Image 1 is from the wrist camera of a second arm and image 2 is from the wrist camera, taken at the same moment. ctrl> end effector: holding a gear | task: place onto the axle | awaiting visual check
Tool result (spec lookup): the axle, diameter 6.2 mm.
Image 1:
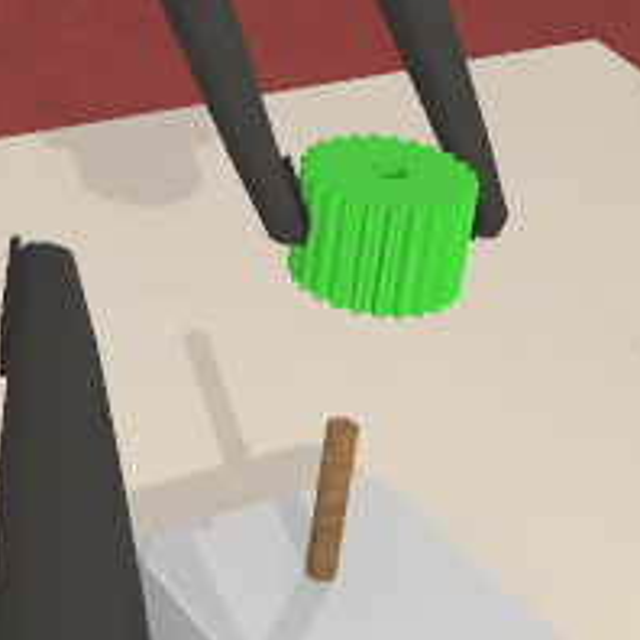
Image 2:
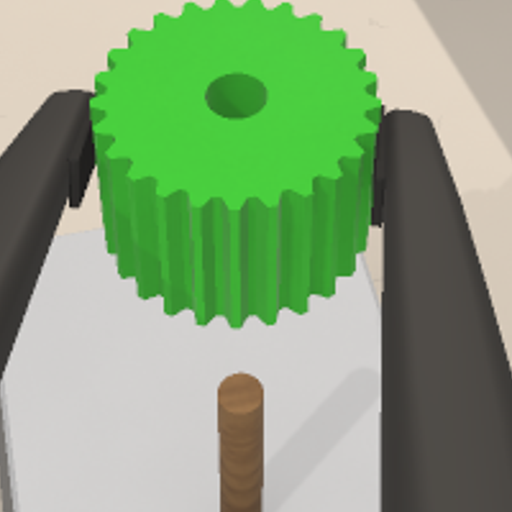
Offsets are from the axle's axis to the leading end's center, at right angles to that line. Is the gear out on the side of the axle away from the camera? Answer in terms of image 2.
Yes
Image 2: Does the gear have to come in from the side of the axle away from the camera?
Yes
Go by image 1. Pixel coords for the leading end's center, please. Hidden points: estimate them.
x=373, y=275
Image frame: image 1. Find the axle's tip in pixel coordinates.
x=342, y=426
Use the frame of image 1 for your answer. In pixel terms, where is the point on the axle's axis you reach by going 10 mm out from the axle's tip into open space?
x=349, y=381
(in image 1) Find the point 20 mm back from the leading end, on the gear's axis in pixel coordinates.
x=388, y=175
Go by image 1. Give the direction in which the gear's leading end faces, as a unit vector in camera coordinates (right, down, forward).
[-0.07, 0.91, 0.41]
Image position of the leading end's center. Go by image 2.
x=237, y=216
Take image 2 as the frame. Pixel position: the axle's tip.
x=240, y=393
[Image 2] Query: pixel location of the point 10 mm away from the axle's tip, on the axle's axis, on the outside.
x=239, y=350
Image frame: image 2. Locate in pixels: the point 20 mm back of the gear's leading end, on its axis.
x=236, y=101
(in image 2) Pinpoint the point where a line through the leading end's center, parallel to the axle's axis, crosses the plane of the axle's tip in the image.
x=239, y=376
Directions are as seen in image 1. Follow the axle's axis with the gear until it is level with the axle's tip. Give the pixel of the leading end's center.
x=348, y=433
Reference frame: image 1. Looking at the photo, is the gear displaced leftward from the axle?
No
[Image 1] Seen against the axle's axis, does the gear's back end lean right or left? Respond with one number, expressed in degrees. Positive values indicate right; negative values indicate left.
0
